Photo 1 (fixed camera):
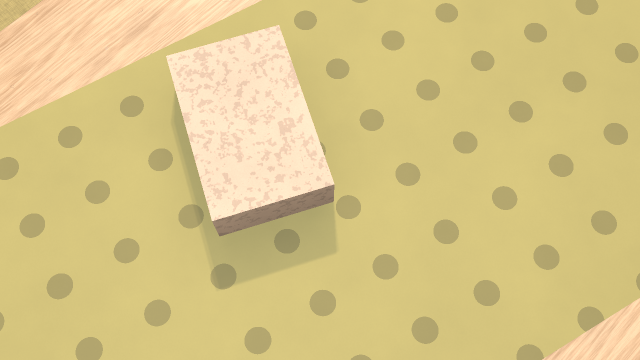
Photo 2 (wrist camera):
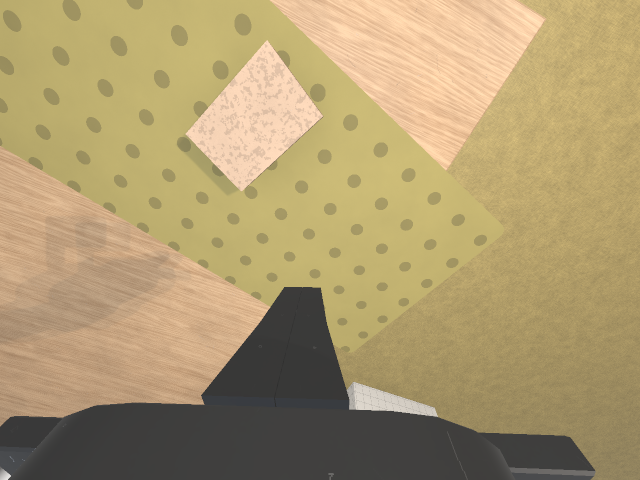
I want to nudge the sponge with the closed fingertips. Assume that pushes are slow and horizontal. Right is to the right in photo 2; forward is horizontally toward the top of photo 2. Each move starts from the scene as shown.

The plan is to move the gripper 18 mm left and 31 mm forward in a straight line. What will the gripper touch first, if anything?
Nothing

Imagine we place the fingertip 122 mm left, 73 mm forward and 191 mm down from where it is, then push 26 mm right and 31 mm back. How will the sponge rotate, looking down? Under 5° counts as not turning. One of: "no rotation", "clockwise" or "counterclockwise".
counterclockwise

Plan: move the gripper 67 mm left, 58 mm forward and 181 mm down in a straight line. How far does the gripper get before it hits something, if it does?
About 193 mm

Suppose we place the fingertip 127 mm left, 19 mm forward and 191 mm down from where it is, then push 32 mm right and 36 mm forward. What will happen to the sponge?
It slides, and turns clockwise by about 15° (seen from above).

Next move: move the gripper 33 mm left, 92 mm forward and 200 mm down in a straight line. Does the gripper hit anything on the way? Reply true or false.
true

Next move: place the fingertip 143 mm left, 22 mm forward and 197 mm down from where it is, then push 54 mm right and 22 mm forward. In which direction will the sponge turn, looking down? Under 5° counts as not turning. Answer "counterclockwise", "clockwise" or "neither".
neither

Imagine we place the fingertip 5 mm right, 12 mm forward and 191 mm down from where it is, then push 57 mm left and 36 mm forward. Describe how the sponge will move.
It slides along with almost no turn.

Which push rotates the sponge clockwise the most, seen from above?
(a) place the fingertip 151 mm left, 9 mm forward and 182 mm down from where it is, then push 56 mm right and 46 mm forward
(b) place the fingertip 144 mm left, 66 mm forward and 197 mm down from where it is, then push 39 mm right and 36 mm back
(a)

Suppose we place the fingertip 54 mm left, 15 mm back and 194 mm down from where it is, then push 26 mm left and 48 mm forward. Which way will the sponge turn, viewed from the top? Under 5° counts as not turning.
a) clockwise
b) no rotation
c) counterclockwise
a

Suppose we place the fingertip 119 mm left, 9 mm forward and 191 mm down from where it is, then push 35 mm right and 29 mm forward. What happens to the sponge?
It slides along with almost no turn.

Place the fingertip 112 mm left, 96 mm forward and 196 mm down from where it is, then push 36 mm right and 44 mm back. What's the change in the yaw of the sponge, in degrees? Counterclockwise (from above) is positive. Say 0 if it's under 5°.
20

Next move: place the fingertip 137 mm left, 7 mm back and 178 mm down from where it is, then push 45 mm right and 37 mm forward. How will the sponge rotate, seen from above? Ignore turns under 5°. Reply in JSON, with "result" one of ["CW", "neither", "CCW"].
{"result": "neither"}

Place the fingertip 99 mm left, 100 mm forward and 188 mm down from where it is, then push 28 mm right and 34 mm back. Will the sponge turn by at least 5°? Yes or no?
No
